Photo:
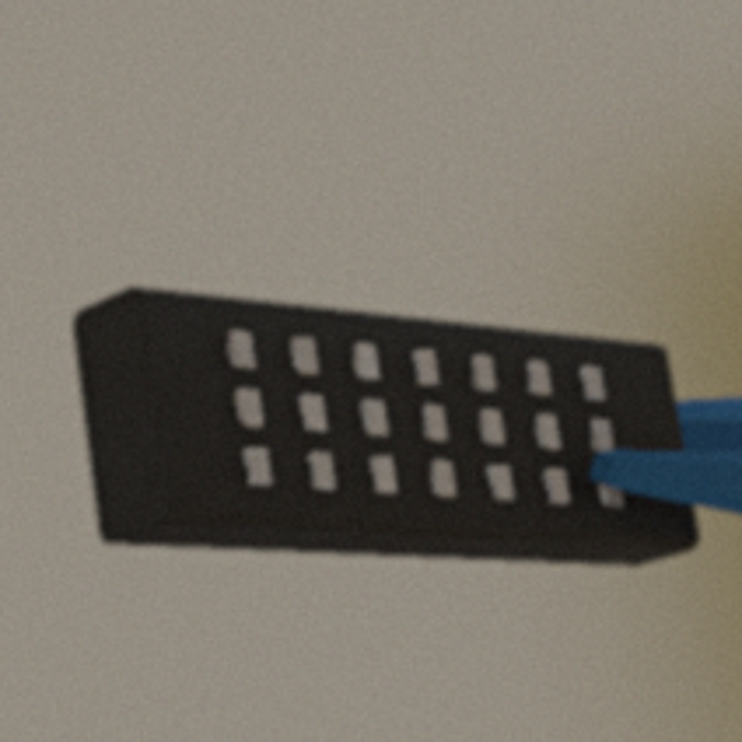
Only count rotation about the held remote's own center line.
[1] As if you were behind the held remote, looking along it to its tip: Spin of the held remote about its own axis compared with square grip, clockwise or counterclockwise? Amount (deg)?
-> Clockwise, 30°
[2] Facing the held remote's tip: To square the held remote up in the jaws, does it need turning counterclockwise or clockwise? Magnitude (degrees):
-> Clockwise, 30°
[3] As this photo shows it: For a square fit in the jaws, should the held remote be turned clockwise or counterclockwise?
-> Clockwise
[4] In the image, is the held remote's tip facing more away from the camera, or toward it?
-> Toward
